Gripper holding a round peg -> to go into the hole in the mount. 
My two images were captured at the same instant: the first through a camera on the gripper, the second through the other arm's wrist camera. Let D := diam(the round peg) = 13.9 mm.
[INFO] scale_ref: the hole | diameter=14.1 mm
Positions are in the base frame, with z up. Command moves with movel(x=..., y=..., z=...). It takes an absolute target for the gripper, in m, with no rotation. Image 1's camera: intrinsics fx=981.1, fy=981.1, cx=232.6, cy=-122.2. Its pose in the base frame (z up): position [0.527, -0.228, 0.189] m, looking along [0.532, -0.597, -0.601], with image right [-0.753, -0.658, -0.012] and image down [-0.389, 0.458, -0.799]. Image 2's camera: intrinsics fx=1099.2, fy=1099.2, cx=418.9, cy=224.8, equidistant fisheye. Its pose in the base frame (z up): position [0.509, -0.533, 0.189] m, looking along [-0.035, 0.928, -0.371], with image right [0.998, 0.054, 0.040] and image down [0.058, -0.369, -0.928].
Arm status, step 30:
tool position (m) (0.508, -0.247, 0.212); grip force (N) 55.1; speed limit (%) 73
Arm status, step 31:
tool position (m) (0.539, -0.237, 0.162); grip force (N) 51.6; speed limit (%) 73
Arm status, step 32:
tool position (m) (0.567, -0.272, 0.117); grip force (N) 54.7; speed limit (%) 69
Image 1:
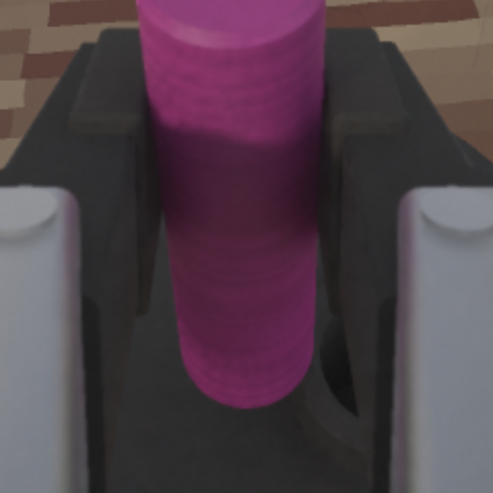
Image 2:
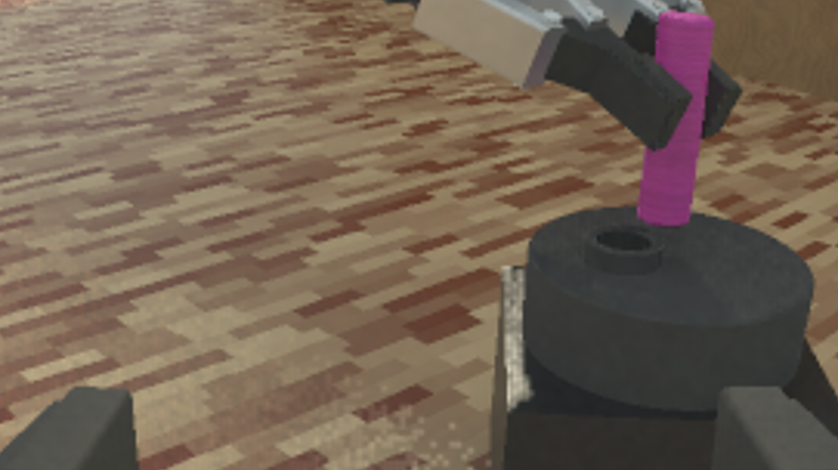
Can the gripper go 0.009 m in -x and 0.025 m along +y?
movel(x=0.558, y=-0.247, z=0.117)

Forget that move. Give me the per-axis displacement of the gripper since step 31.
(0.028, -0.035, -0.045)
